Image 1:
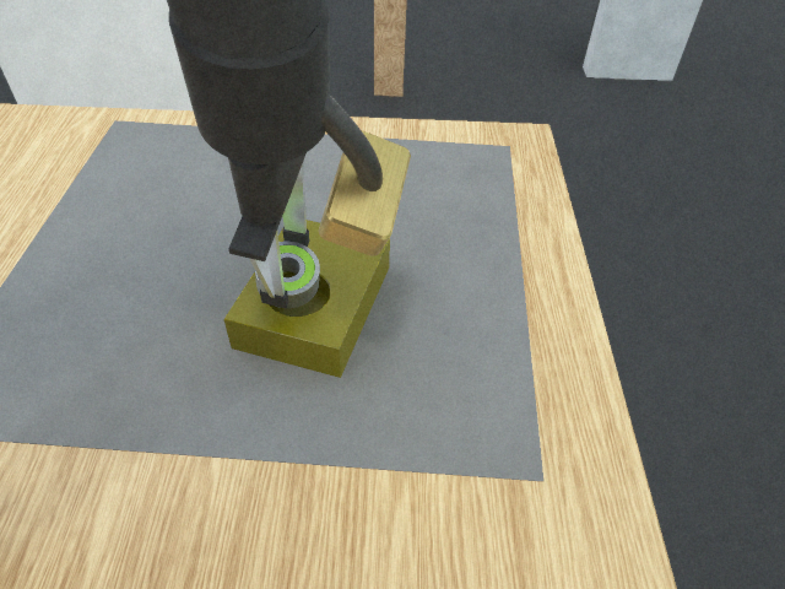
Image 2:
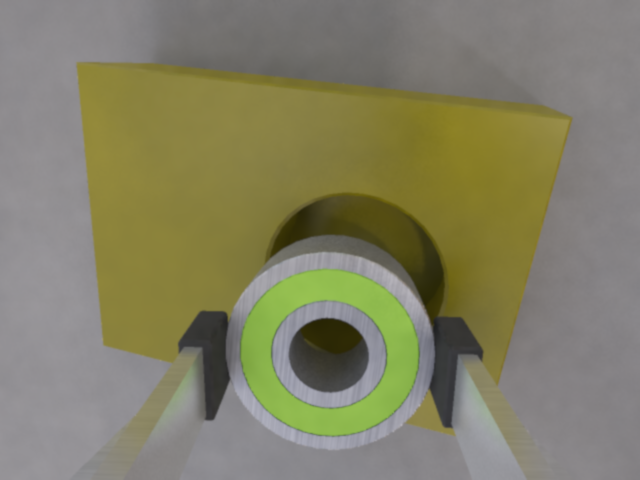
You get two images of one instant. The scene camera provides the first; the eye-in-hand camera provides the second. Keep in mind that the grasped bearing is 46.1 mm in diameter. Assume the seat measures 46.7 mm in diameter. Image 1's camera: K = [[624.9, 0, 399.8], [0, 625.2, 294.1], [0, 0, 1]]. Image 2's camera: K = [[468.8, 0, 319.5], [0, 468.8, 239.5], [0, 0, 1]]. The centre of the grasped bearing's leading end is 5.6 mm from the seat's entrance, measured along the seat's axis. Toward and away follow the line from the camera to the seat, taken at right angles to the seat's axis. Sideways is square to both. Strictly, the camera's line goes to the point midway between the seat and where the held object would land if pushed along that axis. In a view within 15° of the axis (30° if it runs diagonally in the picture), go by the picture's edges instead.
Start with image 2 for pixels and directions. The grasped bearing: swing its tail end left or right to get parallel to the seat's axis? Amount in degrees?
left, 7°

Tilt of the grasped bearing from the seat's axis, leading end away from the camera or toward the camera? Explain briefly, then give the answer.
Leading end at (332, 322)
10 mm back along its center line: (330, 338)
If it were straight, that would be at (322, 343)
The difference has a component of 7.3 px toward the camera
At about 3.52 px/mm, that's 7.3 / 3.52 = 2.1 mm
Its tail end leans asin(2.1 / 10) = 12° that way, so its leading end points away from the camera
=> away

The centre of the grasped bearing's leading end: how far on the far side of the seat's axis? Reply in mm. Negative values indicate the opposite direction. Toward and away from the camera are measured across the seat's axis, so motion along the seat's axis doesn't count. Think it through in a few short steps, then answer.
Image 2: leading end at (332, 322), seat at (351, 283)
Image 1: leading end at (287, 281), seat at (298, 292)
Let g be the gap along the axis, d the offset away from image 2's camera, and s the offset to the right in image 2
s ≈ -0.1 mm
In image 2 it looks 11.2 mm out along the axis: 0.46 g + 0.89 d = 11.2
In image 1 it looks 8.9 mm out along the axis: 0.69 g + 0.5 d - 0.52 s = 8.9
Solving: g = 5.9 mm, d = 9.5 mm
=> 9.5
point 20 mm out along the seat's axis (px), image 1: (296, 273)
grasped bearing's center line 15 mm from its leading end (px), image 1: (287, 270)
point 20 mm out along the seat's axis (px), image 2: (334, 321)
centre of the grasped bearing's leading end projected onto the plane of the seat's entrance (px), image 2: (337, 312)
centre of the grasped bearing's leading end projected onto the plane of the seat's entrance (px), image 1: (288, 286)
